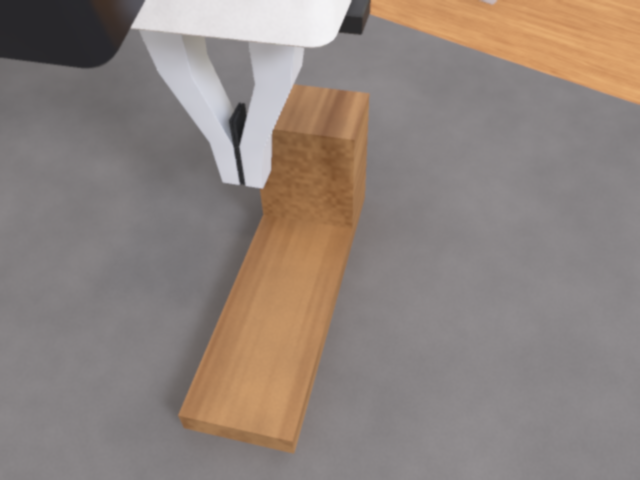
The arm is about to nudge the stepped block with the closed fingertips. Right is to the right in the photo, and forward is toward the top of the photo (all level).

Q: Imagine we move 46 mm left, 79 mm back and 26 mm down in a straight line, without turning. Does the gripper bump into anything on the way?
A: No
